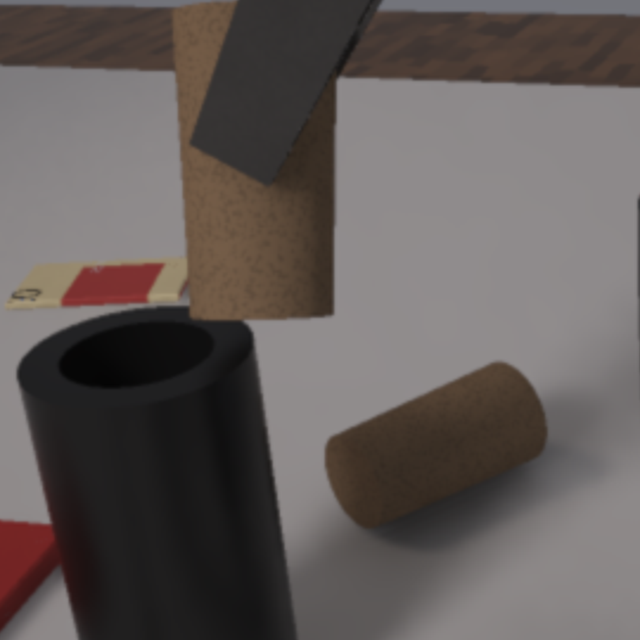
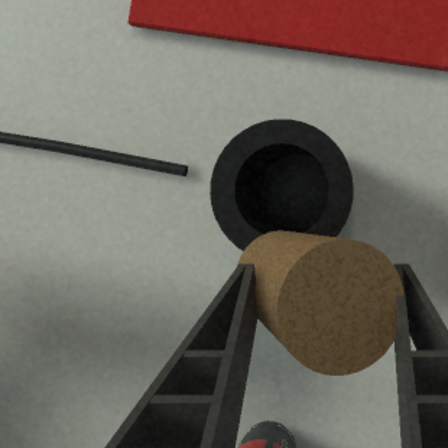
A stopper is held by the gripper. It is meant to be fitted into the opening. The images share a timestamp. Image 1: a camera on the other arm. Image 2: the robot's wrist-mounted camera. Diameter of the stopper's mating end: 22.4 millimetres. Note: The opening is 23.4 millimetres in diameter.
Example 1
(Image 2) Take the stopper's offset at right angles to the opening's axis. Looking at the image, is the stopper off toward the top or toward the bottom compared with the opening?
It's off toward the bottom of the image.

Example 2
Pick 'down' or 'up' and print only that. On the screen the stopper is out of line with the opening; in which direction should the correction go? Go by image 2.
up

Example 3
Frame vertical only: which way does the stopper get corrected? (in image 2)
Toward the top

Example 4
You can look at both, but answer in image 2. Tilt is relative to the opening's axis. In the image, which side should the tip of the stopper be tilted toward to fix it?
Right
